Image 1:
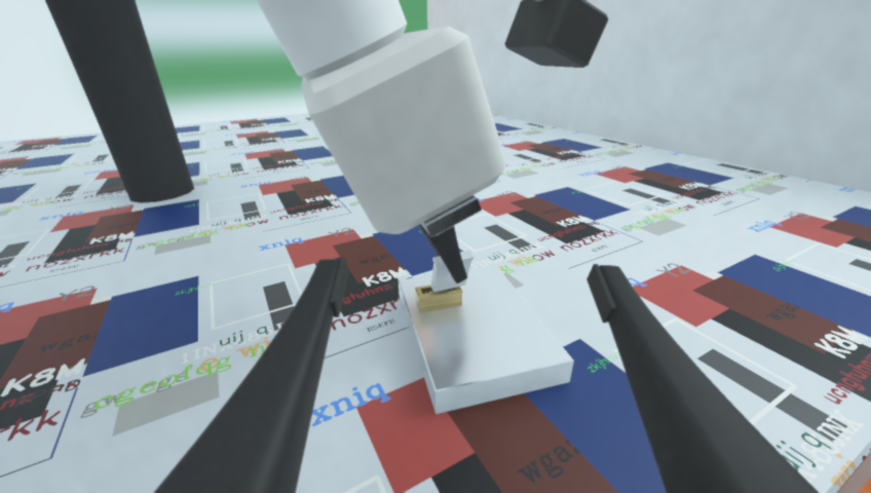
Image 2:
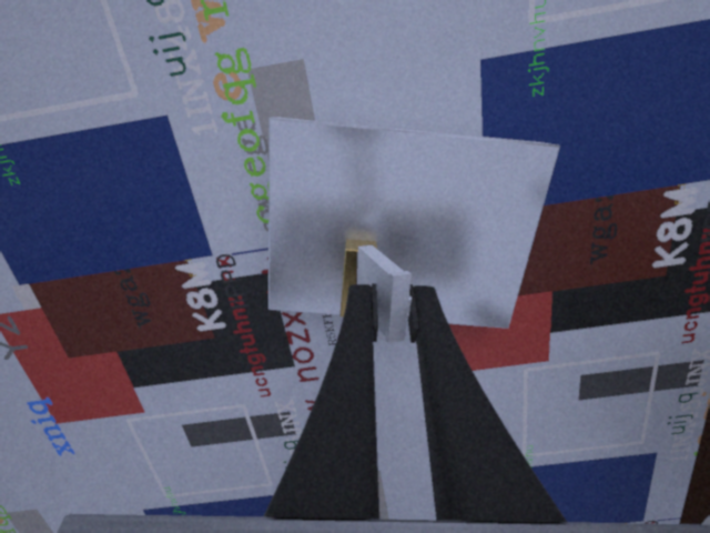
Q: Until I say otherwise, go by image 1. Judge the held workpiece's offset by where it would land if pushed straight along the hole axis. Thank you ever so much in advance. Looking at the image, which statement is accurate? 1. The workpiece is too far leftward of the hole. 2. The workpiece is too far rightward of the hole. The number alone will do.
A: 2

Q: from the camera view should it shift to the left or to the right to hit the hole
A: to the left

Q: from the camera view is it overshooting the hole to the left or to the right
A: to the right

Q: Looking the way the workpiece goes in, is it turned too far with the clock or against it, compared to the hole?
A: Against it

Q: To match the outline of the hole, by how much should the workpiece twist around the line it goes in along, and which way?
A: Clockwise, 4°.

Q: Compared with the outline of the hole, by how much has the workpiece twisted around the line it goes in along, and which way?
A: Anticlockwise, 4°.

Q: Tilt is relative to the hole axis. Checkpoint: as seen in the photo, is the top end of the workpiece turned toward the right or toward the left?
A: right

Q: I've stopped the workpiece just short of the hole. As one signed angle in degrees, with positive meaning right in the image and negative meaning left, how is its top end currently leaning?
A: 6°

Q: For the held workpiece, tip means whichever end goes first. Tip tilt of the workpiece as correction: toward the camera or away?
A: As correction, the tip should be tilted 21° toward the camera.
